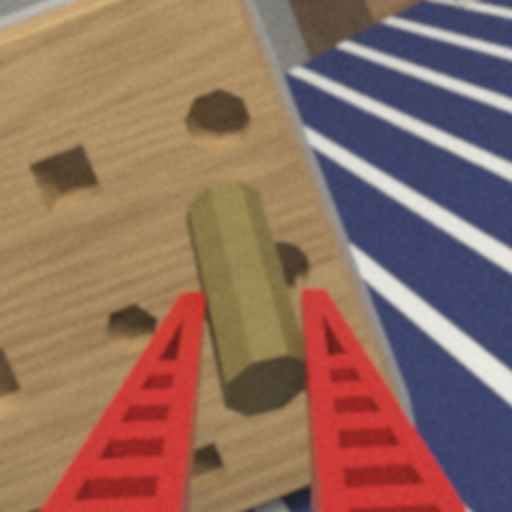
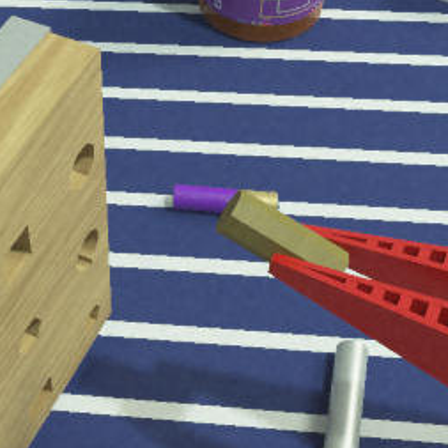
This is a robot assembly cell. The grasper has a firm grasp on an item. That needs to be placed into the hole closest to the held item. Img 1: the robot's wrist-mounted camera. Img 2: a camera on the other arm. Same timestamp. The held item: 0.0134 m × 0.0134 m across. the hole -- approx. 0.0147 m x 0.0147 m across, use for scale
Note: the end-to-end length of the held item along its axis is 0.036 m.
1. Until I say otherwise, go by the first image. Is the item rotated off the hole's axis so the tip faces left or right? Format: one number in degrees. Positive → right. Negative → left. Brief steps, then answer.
Tip at (223, 208)
30 mm back along its center line: (259, 351)
If it were straight, that would be at (215, 301)
The difference has a component of 48.8 px right
At about 6.32 px/mm, that's 48.8 / 6.32 = 7.7 mm
Its rear end leans asin(7.7 / 30) = 15° that way, so its tip points left
Final answer: -15

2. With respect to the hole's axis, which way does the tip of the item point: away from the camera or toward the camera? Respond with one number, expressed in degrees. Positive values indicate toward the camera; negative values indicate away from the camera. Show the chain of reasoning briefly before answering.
Tip at (223, 208)
30 mm back along its center line: (259, 351)
If it were straight, that would be at (215, 301)
The difference has a component of 58.6 px away from the camera
At about 5.94 px/mm, that's 58.6 / 5.94 = 9.9 mm
Its rear end leans asin(9.9 / 30) = 19° that way, so its tip points toward the camera
Final answer: 19

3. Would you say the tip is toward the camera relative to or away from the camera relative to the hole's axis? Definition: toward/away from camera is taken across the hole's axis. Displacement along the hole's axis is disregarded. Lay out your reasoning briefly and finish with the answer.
The first image: tip at (223, 208), hole at (218, 120)
The second image: tip at (228, 209), hole at (82, 166)
Let g be the gap along the axis, d the offset away from the first image's camera, and s the offset to the right in the first image
s ≈ 2.8 mm
In the first image it looks 15.7 mm out along the axis: 0.38 g + 0.93 d - 0.01 s = 15.7
In the second image it looks 43.7 mm out along the axis: 0.94 g + 0.15 d + 0.32 s = 43.7
Solving: g = 45.8 mm, d = -1.8 mm
Final answer: toward
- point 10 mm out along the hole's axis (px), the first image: (216, 138)
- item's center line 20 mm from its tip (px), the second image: (287, 245)
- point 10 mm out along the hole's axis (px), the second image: (111, 177)
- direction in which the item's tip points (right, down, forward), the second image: [-0.86, -0.51, -0.04]
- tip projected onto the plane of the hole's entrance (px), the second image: (87, 158)
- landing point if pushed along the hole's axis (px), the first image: (230, 114)

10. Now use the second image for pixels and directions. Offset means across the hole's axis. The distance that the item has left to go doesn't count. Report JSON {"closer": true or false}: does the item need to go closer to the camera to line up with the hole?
{"closer": true}

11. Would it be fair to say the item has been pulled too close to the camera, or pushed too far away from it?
pushed
